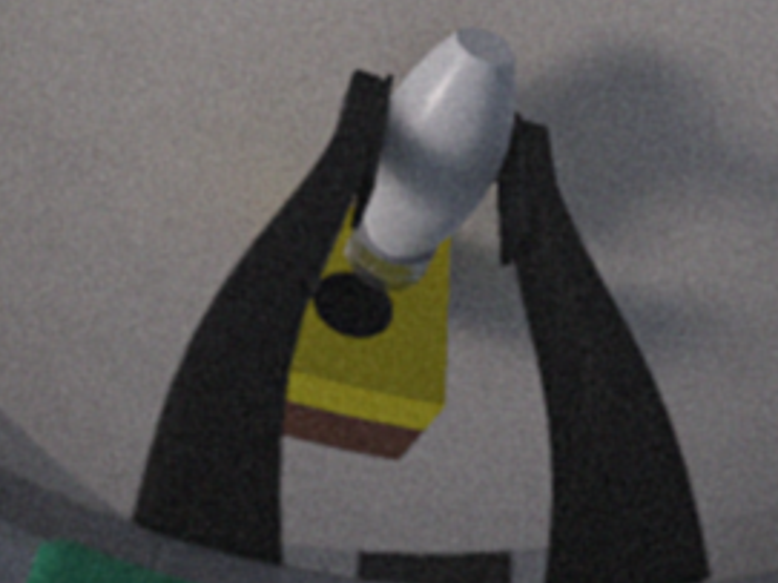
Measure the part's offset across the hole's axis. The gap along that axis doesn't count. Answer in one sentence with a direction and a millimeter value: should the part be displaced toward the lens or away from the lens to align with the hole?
It should be displaced 7.1 mm toward the lens.

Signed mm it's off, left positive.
-2.2 mm
